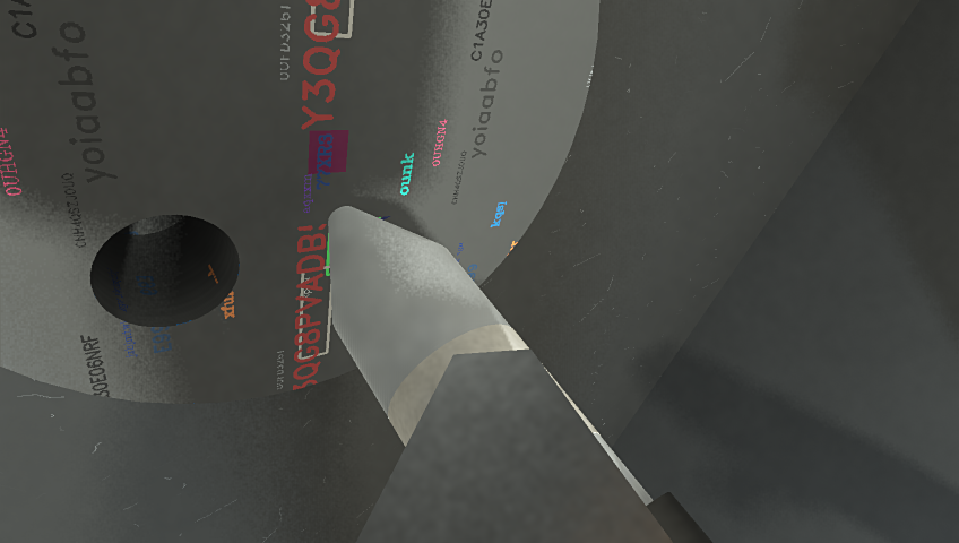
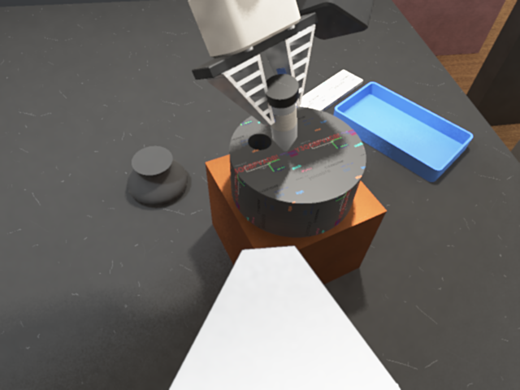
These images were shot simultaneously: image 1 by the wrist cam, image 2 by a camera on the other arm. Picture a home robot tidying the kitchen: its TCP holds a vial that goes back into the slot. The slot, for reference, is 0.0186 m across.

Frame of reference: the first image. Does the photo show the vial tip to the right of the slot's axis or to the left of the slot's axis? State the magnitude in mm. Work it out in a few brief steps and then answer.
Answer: Leading end at (342, 218), slot at (170, 273)
Gap along the axis ≈ 7.3 mm
Pushed straight in, it lands at (323, 195)
Its miss has a component of 172.3 px to the right
Scale that way ≈ 7.22 px/mm
Offset = 172.3 / 7.22 = 23.9 mm
Answer: right, 23.9 mm

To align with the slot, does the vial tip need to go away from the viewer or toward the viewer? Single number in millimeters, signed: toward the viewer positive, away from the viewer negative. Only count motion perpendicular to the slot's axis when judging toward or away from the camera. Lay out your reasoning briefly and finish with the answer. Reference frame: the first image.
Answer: The first image: leading end at (342, 218), slot at (170, 273)
The second image: leading end at (285, 148), slot at (259, 141)
Let g be the gap along the axis, d the offset away from the first image's camera, and s the offset to the right in the first image
s ≈ 23.9 mm
In the first image it looks -0.8 mm out along the axis: 0.57 g + 0.8 d - 0.19 s = -0.8
In the second image it looks -4.5 mm out along the axis: 0.73 g - 0.54 d - 0.42 s = -4.5
Solving: g = 7.2 mm, d = -0.5 mm
Answer: -0.5

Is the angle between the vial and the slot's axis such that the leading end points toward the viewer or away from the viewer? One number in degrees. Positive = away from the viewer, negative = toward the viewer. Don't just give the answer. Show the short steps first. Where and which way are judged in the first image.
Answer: If it were straight, the vial would be seen about 37° from end-on
It's seen about 48° from end-on
Its rear end leans 48 - 37 = 11° away from the viewer, so its leading end points toward the viewer
Answer: -11

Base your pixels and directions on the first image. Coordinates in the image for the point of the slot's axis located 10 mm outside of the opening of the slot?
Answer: (185, 315)

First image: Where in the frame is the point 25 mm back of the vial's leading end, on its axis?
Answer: (432, 345)

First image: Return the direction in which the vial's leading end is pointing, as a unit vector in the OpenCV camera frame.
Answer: [-0.56, -0.66, 0.50]

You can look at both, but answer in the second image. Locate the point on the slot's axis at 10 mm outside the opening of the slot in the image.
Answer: (260, 131)

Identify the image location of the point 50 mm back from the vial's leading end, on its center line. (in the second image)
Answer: (282, 100)

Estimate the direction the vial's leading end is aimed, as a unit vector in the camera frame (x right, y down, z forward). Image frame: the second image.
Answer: [0.10, 0.51, 0.86]

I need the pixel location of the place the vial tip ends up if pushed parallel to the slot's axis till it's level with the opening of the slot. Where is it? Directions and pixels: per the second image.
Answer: (284, 155)

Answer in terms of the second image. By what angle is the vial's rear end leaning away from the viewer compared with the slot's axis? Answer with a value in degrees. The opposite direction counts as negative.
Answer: -9

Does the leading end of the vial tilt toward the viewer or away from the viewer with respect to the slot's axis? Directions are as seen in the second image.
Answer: away
